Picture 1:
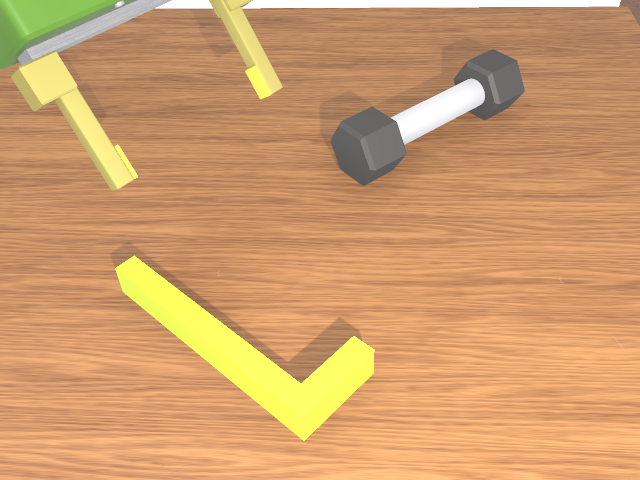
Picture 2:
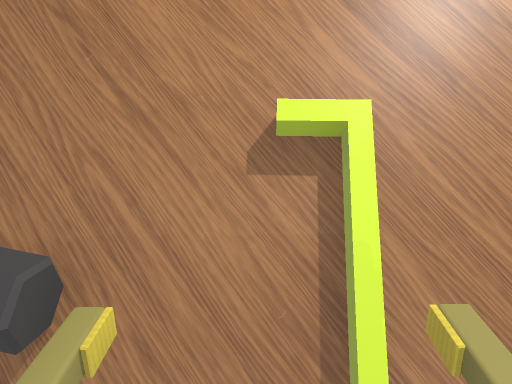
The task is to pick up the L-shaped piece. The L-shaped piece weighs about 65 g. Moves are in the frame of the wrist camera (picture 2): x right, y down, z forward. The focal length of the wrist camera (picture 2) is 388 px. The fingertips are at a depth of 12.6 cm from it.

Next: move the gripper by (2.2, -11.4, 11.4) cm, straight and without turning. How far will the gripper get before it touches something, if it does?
All the way

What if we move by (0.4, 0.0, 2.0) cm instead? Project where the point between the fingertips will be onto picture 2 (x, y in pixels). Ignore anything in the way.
(278, 301)

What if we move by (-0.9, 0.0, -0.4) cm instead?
(242, 322)

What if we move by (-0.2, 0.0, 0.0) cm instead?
(262, 318)

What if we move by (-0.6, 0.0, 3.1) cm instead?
(250, 293)

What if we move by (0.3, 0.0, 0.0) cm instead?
(277, 318)

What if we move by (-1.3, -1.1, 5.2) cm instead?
(237, 257)

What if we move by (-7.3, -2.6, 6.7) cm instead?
(119, 222)

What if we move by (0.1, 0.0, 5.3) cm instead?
(267, 281)
